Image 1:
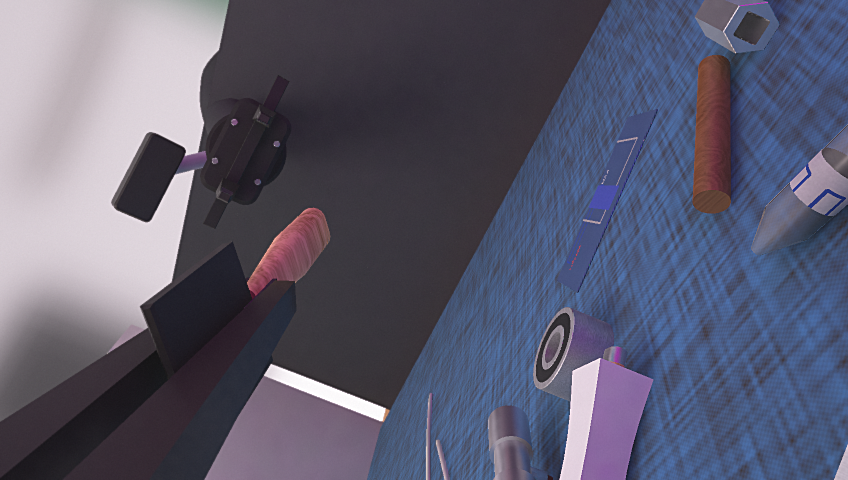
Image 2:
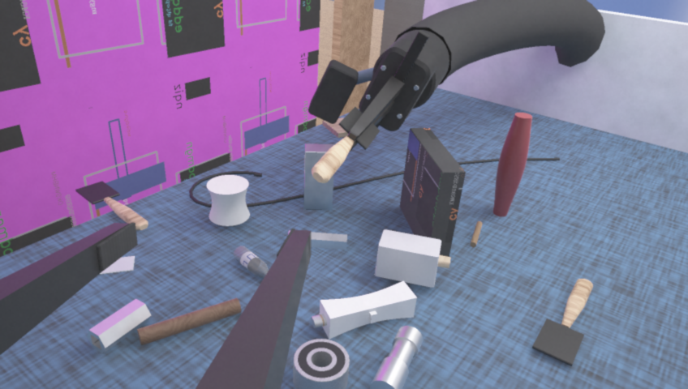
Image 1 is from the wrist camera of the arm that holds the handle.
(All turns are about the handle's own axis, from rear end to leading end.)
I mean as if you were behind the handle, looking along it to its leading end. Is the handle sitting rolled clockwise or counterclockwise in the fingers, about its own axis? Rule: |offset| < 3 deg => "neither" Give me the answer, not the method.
Counterclockwise
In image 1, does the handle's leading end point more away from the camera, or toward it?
Away
